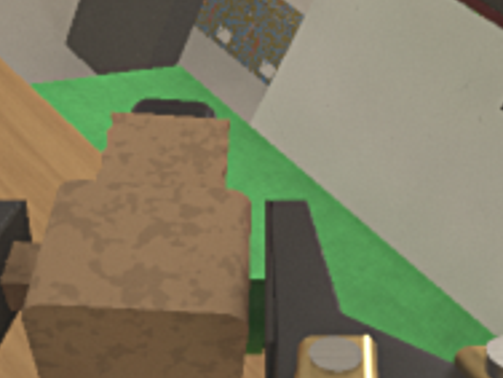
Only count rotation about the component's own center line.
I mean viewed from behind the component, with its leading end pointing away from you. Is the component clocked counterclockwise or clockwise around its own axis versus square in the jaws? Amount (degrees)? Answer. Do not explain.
5° clockwise

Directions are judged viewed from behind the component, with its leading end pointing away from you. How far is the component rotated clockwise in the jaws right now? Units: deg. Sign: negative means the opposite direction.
5
